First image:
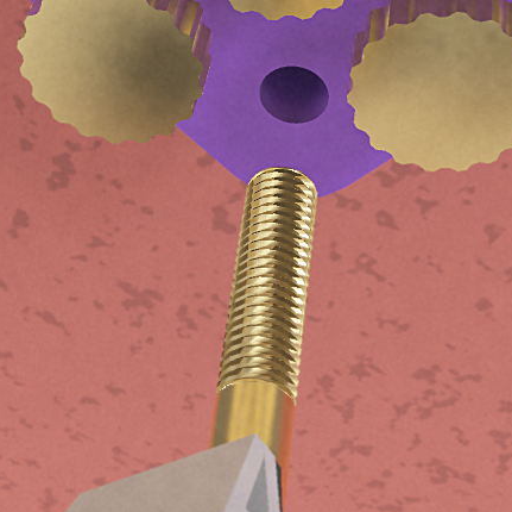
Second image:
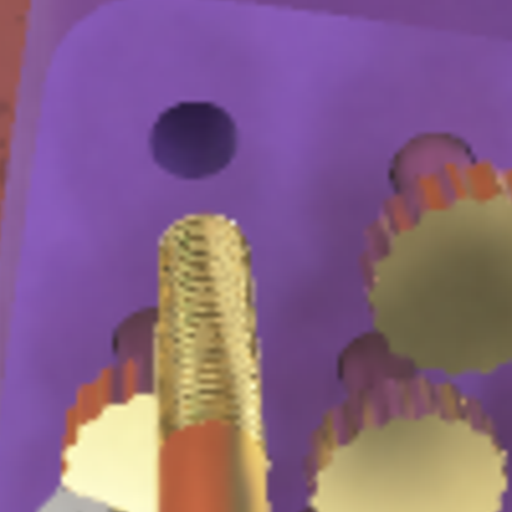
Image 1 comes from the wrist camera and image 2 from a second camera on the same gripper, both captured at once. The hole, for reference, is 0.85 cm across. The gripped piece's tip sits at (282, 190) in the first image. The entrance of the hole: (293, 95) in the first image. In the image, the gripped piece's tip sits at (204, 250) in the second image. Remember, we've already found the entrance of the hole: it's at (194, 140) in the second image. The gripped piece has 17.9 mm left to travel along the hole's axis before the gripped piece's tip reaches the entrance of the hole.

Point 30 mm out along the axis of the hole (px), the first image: (261, 268)
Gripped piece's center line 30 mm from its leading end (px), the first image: (254, 410)
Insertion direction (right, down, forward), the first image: [0.14, -0.73, 0.67]
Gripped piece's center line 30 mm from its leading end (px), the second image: (210, 470)
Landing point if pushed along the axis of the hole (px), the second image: (190, 147)
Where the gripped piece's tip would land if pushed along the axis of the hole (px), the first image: (300, 93)
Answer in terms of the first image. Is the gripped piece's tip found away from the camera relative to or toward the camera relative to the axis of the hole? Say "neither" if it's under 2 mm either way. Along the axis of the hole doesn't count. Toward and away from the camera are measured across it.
neither
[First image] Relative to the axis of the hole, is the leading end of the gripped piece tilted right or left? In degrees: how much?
Left, 2°
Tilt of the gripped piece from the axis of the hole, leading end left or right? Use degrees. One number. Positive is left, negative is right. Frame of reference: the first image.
2
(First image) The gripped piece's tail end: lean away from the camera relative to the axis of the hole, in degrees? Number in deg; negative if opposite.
3
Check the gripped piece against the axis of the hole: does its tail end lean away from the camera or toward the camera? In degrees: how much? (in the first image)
Away, 3°
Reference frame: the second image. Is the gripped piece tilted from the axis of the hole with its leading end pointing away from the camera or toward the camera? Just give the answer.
Away
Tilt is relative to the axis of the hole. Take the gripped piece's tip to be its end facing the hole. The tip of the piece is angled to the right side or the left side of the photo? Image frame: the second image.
It is angled to the right side.
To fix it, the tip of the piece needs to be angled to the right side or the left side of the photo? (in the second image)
It needs to be angled to the left side.
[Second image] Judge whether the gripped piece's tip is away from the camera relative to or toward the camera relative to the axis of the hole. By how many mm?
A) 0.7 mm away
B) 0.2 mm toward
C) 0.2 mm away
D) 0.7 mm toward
A
